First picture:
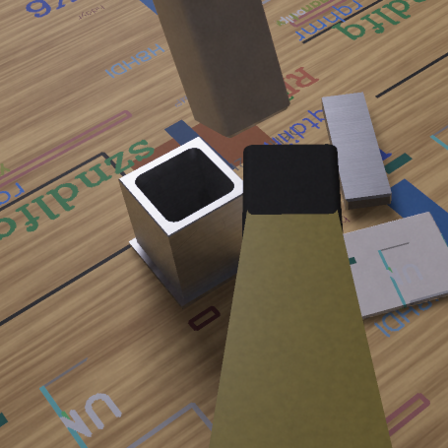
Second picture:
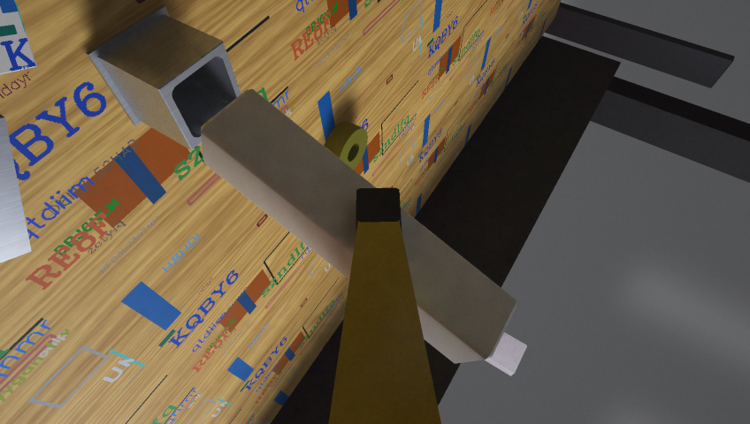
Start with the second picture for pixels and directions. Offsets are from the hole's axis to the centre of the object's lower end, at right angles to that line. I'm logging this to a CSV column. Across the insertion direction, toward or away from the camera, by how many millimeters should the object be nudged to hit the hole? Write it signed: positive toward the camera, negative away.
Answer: -19.8
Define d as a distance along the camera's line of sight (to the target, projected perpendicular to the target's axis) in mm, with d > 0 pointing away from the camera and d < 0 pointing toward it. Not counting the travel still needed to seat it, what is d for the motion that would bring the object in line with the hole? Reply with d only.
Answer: 19.8
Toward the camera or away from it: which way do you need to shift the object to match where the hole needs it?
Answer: Away
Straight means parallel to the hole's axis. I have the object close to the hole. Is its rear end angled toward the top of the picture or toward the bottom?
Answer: Bottom
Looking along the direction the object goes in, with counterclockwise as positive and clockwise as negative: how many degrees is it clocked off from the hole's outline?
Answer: -1.6°
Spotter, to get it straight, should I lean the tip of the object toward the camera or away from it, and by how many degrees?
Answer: Away from the camera, 18.1°
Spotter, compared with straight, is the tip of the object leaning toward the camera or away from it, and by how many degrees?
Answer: Toward the camera, 18.1°
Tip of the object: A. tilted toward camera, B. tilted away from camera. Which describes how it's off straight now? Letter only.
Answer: A
